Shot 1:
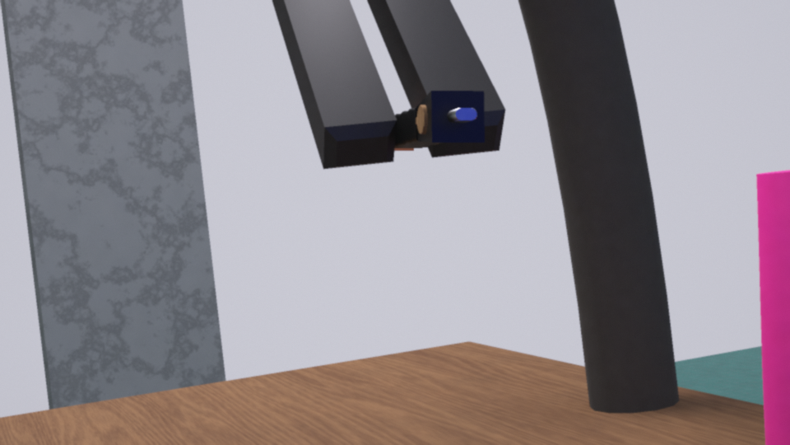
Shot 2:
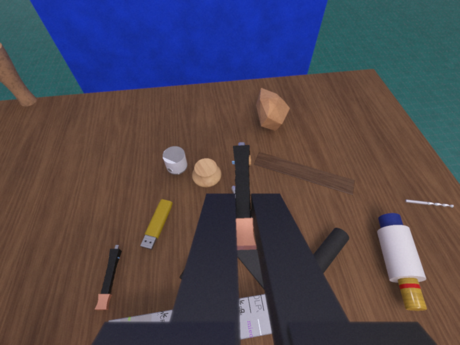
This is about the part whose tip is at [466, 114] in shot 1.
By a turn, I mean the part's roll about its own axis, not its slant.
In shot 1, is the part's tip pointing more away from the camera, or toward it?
Toward
